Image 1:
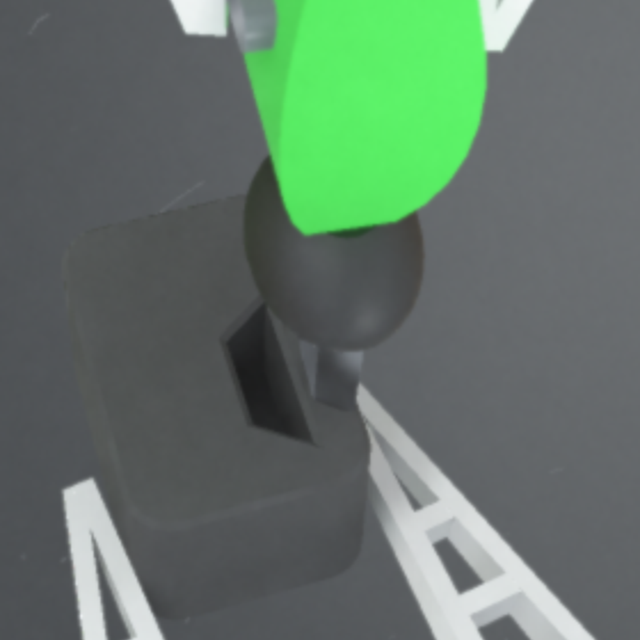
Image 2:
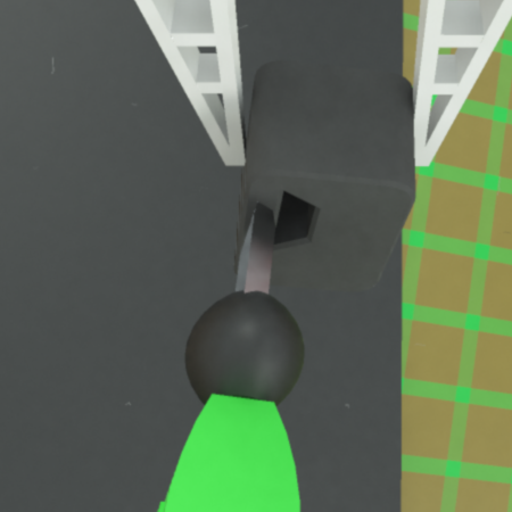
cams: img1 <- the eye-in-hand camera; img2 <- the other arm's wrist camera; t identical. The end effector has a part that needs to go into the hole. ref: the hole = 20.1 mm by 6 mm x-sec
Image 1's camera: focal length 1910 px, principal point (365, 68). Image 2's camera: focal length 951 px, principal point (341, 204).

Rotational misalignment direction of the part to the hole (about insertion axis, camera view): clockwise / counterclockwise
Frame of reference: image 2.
clockwise
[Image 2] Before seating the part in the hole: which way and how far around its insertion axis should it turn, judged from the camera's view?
counterclockwise 4°
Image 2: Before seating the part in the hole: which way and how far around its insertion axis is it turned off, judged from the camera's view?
clockwise 4°
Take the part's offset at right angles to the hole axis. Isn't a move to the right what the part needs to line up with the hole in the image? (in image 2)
Yes
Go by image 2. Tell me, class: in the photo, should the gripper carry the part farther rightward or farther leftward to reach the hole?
It should carry it farther rightward.
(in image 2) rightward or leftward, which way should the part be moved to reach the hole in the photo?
rightward
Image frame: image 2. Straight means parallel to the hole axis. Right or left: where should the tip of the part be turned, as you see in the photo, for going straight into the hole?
left
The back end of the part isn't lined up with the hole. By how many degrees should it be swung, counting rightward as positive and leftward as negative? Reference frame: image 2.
+2°
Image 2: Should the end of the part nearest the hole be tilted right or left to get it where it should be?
left
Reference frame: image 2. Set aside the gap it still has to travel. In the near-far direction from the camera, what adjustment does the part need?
Move it farther from the camera.
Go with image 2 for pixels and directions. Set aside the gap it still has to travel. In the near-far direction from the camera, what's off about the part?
It's too near the camera.
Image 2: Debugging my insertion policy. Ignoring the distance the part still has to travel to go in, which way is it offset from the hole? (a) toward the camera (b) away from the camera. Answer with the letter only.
a
